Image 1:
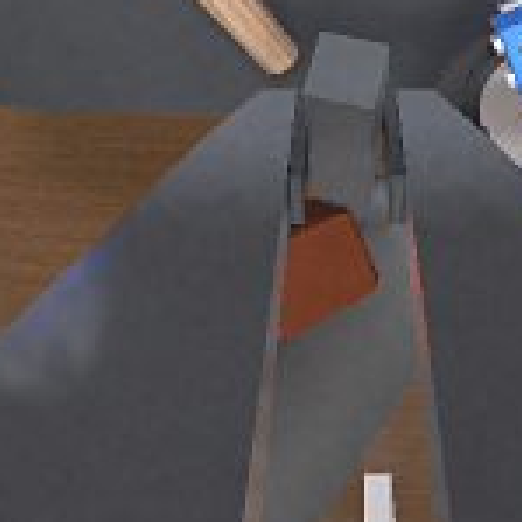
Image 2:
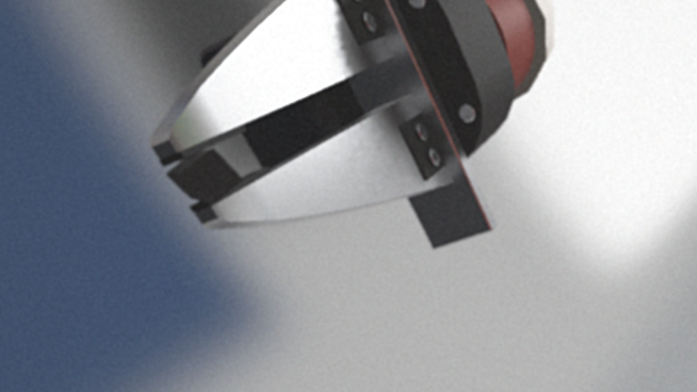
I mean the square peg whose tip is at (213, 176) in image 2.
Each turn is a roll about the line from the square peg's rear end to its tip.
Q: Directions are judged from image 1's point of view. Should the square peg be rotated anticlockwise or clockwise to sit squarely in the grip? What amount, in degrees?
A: 14 deg anticlockwise
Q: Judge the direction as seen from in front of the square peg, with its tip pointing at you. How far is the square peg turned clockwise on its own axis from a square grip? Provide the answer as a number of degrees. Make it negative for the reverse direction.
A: -14
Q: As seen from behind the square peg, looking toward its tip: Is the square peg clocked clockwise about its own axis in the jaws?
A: yes
